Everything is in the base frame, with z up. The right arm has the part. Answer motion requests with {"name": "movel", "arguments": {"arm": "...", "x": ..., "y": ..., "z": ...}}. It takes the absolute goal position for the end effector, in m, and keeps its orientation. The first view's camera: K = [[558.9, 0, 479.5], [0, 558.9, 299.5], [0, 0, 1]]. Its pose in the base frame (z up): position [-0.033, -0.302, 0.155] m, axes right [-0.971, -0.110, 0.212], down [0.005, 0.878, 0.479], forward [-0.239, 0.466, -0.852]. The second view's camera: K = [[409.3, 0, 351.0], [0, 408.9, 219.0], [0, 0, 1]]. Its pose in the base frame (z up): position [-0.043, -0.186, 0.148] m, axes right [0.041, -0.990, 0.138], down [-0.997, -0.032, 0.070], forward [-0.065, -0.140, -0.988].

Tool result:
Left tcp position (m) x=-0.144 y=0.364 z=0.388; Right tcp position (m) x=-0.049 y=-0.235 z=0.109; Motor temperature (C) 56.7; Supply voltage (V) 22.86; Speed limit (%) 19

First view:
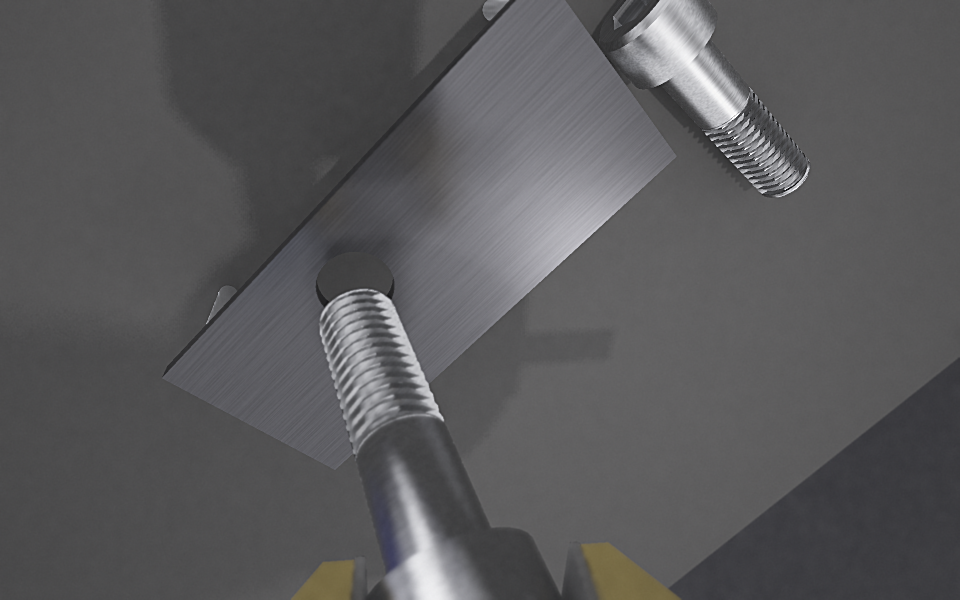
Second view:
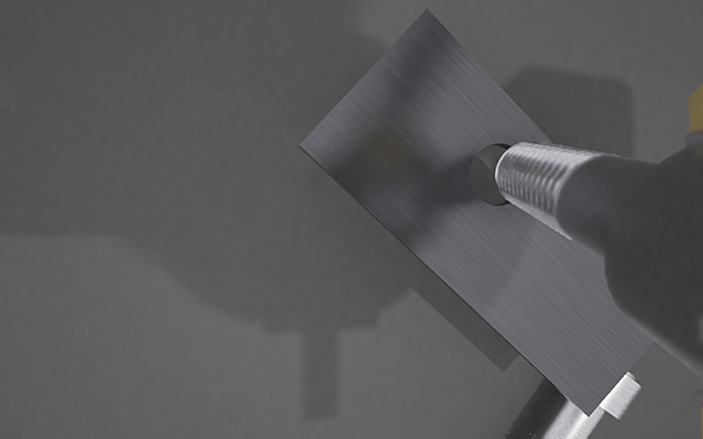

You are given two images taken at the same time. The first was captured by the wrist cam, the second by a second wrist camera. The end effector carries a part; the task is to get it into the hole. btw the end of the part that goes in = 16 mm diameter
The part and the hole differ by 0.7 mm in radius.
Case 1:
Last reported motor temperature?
56.7 C
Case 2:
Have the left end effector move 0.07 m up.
{"name": "movel", "arguments": {"arm": "left", "x": -0.144, "y": 0.364, "z": 0.458}}
